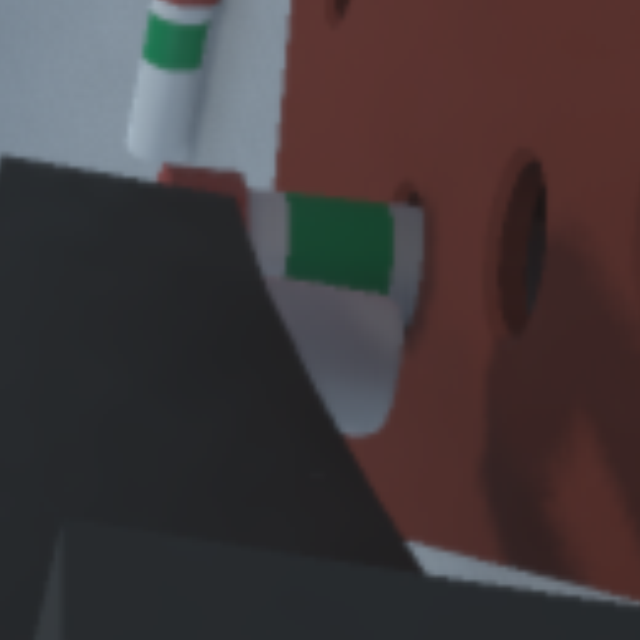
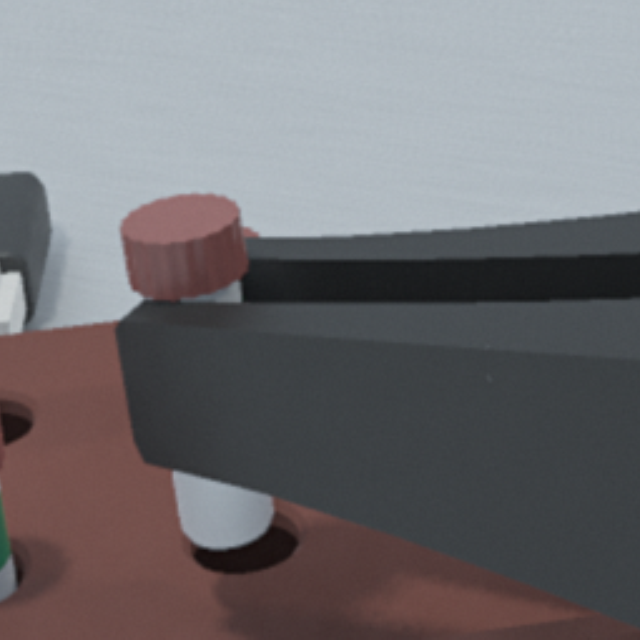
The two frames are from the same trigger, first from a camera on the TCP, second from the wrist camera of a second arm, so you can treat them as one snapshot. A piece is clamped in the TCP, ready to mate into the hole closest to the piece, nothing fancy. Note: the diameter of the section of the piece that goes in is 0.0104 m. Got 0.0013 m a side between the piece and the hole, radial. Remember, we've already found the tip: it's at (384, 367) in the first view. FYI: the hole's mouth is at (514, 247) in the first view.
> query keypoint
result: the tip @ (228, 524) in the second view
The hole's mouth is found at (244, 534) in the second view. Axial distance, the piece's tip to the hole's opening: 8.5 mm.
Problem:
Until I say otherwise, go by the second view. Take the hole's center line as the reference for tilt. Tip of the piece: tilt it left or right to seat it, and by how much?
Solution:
Left by 1.7°
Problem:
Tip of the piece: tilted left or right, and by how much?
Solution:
Right by 1.7°
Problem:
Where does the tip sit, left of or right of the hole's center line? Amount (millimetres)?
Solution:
Left, 1.6 mm
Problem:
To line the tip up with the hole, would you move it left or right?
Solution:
Right
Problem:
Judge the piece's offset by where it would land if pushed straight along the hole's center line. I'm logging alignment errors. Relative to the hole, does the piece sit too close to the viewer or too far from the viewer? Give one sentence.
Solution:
It sits too close to the viewer.
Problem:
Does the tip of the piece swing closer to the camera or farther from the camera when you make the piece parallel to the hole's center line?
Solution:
Farther
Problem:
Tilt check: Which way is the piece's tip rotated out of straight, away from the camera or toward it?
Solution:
The tip is rotated 4.1° toward the camera.
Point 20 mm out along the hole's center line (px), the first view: (246, 218)
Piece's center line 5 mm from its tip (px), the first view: (318, 356)
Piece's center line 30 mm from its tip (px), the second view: (189, 281)
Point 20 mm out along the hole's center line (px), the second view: (226, 388)
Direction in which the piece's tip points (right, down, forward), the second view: [0.12, 0.94, 0.31]
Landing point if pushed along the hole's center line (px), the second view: (236, 587)
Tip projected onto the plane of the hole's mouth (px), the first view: (496, 378)
